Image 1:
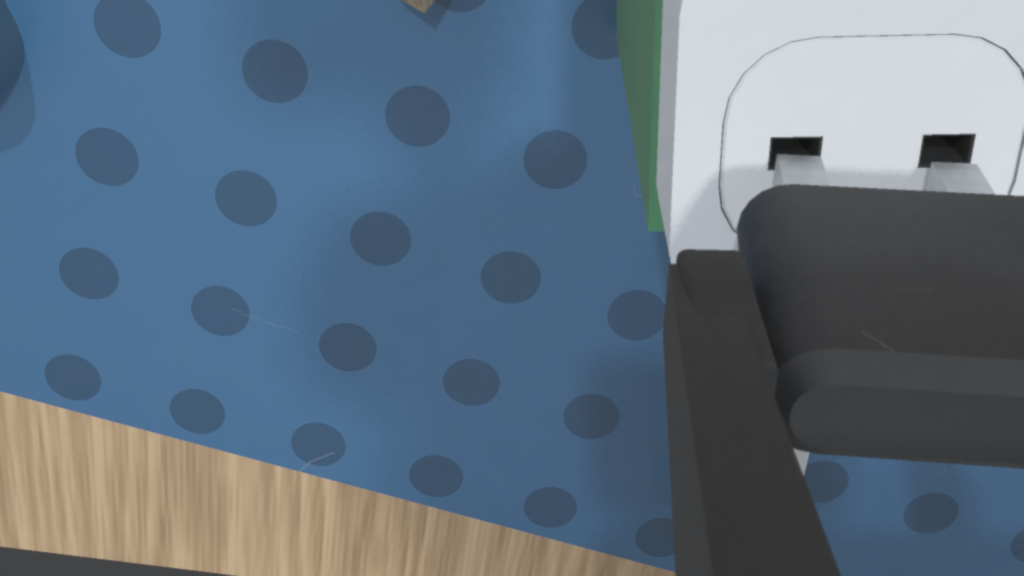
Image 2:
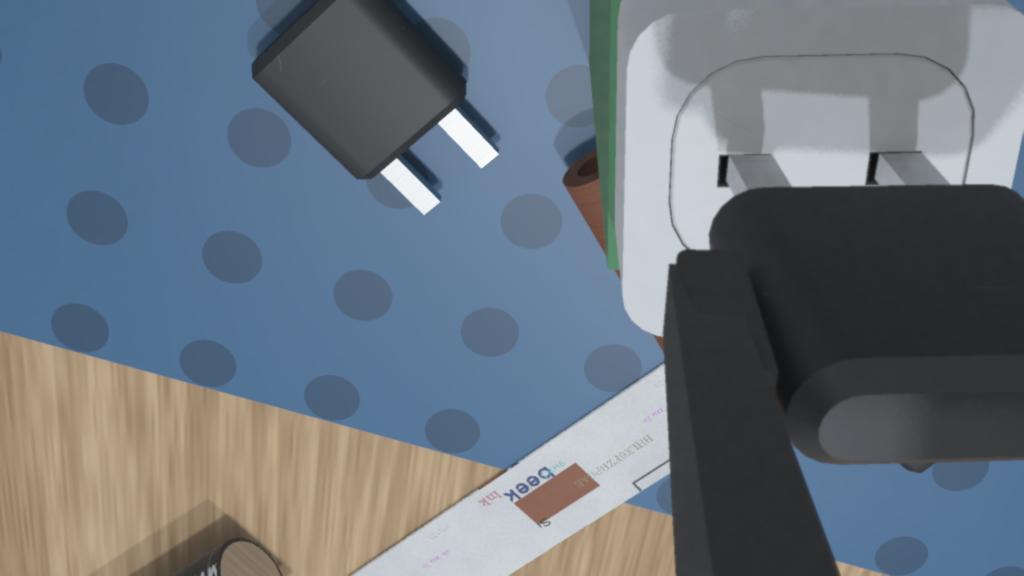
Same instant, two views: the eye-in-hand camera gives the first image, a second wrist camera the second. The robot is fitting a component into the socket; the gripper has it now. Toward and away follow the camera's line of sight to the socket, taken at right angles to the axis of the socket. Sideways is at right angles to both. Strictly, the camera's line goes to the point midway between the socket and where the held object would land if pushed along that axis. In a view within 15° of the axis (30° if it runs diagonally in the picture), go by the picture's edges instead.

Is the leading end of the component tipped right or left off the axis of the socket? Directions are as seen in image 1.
Right
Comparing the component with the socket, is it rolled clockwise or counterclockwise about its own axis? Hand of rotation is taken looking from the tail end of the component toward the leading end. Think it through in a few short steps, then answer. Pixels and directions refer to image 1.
Across its leading end, its midline runs from (774, 165) to (973, 175)
Matched to the socket, that would run from (774, 168) to (973, 171)
So it's rolled about 2° clockwise
=> Clockwise
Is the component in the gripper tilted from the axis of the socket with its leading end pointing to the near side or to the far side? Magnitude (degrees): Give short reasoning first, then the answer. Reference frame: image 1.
If it were straight, the component would be seen about 29° from end-on
It's seen about 26° from end-on
Its tail end leans 29 - 26 = 3° to the near side, so its leading end points to the far side
=> 3° to the far side
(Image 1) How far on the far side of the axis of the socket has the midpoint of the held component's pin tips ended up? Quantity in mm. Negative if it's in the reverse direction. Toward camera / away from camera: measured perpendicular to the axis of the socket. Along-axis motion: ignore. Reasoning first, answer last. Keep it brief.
Image 1: leading end at (873, 170), socket at (870, 152)
Image 2: leading end at (823, 165), socket at (818, 169)
Let g be the gap along the axis, d the offset away from image 1's camera, and s the offset to the right in image 1
s ≈ -1.0 mm
In image 1 it looks 2.5 mm out along the axis: 0.47 g + 0.88 d + 0.01 s = 2.5
In image 2 it looks -0.2 mm out along the axis: 0.46 g - 0.88 d + 0.08 s = -0.2
Solving: g = 2.6 mm, d = 1.5 mm
=> +1.5
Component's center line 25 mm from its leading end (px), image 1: (906, 250)
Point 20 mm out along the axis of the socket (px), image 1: (907, 212)
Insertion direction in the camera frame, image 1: [0.03, -0.50, 0.86]
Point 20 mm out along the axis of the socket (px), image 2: (849, 231)
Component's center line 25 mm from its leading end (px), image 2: (879, 246)
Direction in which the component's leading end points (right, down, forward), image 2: [-0.05, -0.50, 0.86]
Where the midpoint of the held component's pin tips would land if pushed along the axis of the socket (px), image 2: (819, 158)
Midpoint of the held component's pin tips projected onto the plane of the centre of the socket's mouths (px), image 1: (869, 163)
